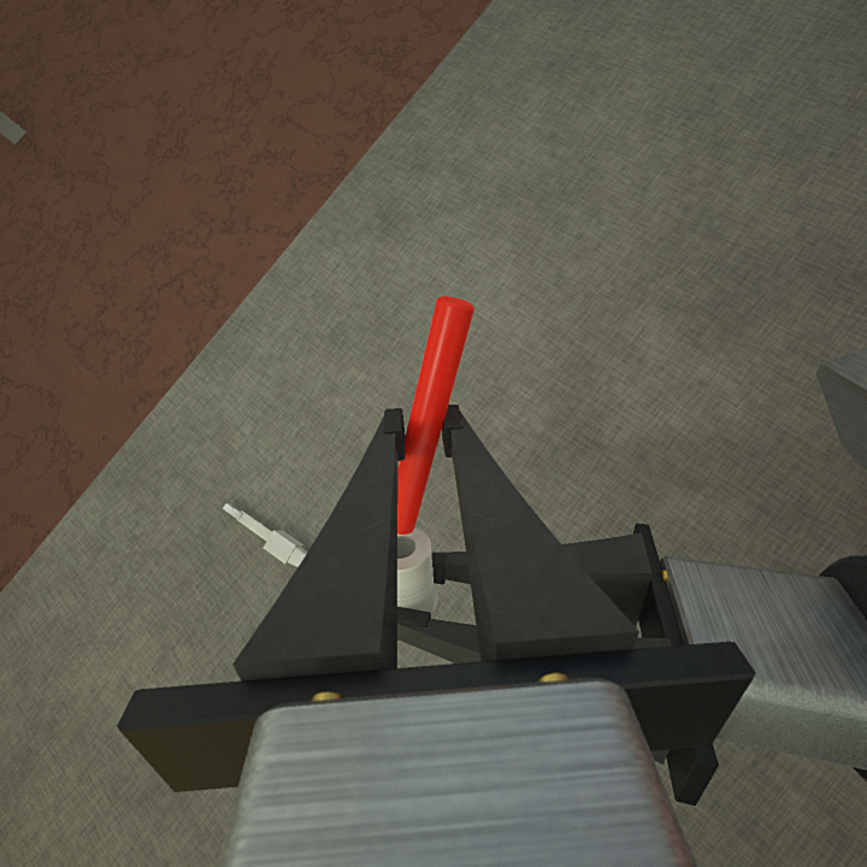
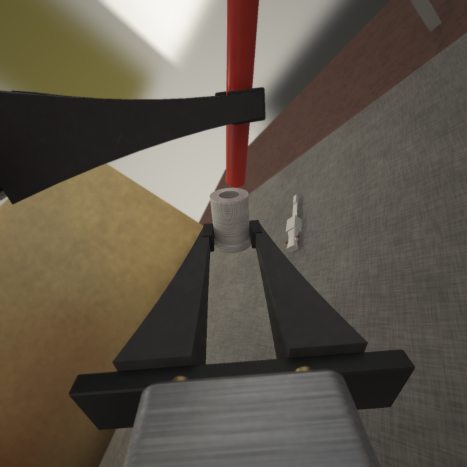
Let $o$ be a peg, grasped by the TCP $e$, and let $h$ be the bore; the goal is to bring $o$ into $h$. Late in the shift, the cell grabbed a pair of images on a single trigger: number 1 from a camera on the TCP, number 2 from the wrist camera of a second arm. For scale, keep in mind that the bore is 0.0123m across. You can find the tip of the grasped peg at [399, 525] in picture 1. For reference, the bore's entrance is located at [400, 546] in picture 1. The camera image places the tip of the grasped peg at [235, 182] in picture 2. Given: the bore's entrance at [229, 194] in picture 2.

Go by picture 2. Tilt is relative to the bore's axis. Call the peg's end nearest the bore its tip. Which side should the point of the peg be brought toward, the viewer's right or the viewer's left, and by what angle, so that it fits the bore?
The viewer's right, 5°
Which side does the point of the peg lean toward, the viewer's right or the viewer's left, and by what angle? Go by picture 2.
The viewer's left, 5°
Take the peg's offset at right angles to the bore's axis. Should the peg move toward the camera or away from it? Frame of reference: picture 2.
toward
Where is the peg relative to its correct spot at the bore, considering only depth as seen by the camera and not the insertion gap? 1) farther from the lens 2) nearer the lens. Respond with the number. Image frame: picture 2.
1
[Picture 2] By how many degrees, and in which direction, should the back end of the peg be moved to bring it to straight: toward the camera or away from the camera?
15°, away from the camera
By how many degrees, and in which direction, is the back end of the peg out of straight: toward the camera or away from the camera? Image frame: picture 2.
15°, toward the camera
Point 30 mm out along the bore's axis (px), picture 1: [393, 484]
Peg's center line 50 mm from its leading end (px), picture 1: [428, 413]
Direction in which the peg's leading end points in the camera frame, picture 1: [-0.23, 0.86, 0.47]
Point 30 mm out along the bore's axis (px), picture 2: [225, 142]
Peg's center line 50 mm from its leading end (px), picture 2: [239, 87]
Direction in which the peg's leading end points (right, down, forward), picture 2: [-0.03, 0.70, 0.72]
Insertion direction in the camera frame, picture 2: [0.06, 0.86, 0.51]
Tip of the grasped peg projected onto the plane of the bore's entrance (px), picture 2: [236, 193]
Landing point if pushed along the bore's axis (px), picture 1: [401, 538]
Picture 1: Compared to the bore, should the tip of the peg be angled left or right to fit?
Right.
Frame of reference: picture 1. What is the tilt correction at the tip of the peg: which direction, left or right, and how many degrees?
Right, 16°
